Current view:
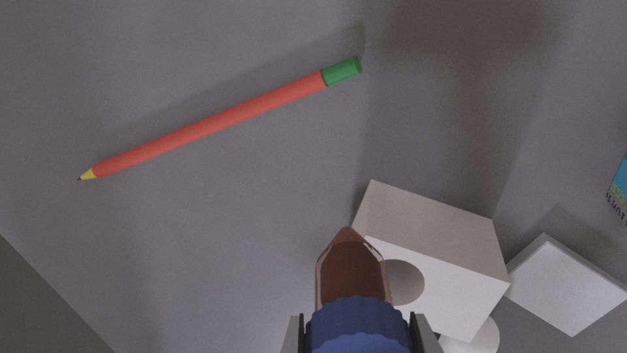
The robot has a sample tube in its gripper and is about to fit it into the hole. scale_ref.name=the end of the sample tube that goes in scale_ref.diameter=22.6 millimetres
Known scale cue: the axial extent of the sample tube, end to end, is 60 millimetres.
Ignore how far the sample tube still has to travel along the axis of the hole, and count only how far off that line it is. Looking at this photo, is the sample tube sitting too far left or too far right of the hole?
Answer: It's sitting too far left.
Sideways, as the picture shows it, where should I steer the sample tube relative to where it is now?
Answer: Further right
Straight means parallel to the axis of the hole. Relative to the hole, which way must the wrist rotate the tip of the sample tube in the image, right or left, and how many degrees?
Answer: Right, 8 degrees
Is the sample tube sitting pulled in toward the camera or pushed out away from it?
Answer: Pulled in toward the camera, 23.8 mm.
